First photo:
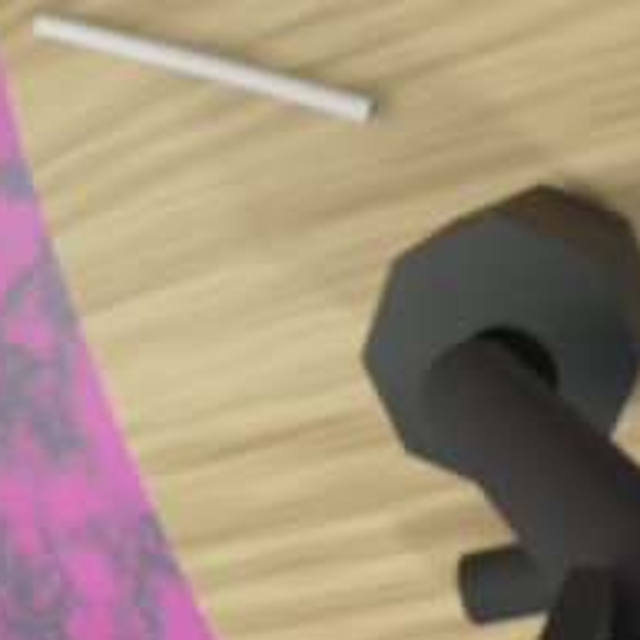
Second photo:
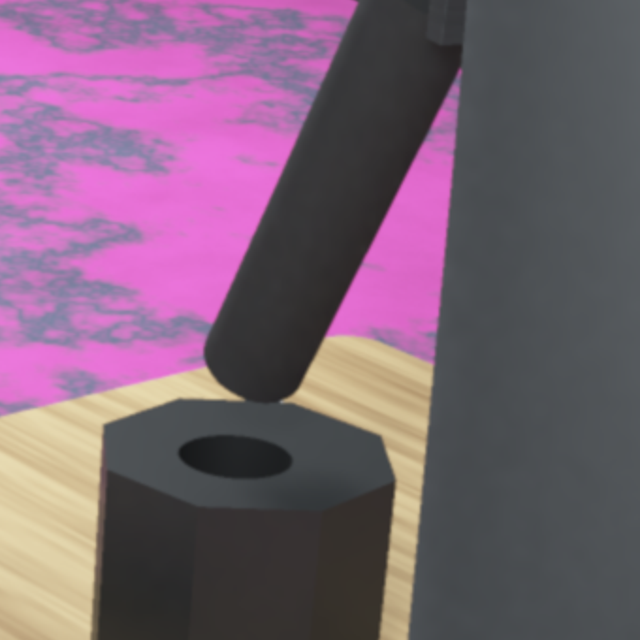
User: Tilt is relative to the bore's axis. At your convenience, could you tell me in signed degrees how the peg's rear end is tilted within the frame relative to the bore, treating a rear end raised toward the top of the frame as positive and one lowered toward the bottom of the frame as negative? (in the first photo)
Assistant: -2°

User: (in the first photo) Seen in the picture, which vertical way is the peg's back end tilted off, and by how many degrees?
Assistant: Down, 2°

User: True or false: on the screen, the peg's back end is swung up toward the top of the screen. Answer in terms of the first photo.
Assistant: False

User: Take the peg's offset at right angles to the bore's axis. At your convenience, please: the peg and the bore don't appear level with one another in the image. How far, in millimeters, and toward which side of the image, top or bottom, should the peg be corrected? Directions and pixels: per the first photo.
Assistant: Toward the bottom, 4.0 mm

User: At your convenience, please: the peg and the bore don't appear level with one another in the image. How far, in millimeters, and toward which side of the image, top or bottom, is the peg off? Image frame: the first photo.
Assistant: Toward the top, 4.0 mm

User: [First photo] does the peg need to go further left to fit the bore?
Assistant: no

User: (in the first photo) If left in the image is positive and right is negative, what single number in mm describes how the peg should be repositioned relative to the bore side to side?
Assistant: -1.9 mm

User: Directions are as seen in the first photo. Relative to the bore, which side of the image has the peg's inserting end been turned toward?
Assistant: Left

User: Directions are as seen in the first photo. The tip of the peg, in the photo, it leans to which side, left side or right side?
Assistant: left

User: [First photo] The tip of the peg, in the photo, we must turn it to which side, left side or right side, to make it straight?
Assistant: right
